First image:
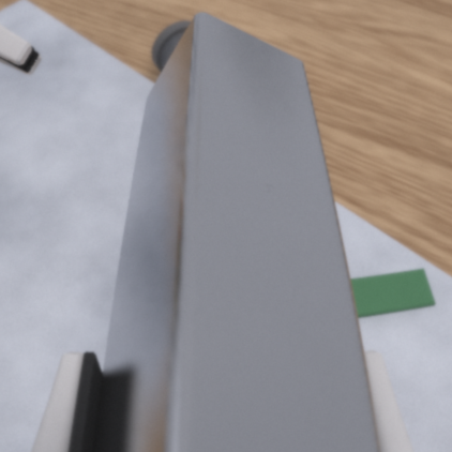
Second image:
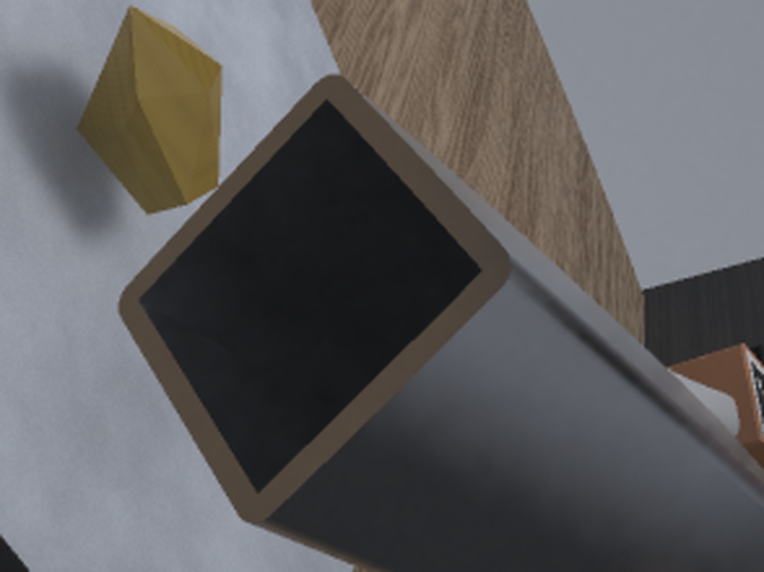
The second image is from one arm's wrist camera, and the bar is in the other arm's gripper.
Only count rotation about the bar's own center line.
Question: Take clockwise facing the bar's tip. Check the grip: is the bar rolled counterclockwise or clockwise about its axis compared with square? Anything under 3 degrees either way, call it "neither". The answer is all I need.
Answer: counterclockwise
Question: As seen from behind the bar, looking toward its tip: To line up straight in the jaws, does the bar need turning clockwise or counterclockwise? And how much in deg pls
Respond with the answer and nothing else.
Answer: 29.3 degrees counterclockwise
